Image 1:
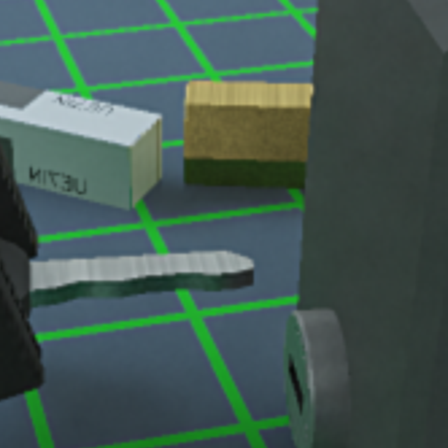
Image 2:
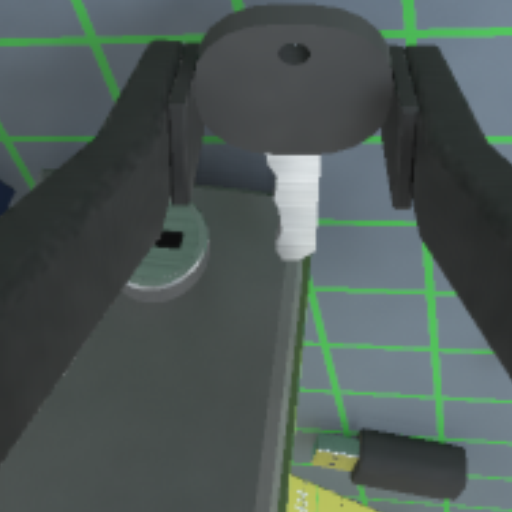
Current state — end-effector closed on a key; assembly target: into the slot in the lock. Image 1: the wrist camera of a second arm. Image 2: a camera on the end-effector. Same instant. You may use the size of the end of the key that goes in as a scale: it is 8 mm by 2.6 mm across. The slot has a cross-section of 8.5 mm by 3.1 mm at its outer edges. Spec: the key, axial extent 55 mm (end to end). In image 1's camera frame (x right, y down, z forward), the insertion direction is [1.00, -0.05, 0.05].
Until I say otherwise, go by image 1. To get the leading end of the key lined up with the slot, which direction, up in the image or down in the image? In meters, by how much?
Down, 0.0140 m
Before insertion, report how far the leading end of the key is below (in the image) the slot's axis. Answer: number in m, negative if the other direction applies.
-0.0140
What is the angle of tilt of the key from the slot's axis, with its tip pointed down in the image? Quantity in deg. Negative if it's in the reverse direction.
0
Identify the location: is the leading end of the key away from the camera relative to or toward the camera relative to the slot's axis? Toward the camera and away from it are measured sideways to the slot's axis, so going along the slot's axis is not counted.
Away
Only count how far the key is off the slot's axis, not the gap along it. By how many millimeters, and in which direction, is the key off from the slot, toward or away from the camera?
18.0 mm away from the camera
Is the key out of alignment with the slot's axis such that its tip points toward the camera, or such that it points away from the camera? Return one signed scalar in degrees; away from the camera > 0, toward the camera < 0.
0
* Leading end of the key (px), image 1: [252, 272]
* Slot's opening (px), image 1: [296, 383]
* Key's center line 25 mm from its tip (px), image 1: [61, 283]
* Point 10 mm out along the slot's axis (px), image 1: [211, 388]
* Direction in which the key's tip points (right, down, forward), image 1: [1.00, -0.06, 0.05]
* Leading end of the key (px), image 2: [290, 252]
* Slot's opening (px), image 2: [157, 238]
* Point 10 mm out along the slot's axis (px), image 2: [151, 204]
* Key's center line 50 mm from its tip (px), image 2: [294, 40]
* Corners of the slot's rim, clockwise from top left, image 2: [135, 227], [184, 232], [180, 249], [130, 244]
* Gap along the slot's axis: 0.0016 m
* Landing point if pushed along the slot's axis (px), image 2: [290, 258]
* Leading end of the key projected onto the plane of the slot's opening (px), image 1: [264, 271]
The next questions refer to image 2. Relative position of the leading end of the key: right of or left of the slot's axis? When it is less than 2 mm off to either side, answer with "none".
Right
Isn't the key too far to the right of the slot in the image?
Yes
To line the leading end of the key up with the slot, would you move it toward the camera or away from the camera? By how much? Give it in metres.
Away, 0.0068 m
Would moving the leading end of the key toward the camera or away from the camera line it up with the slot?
Away
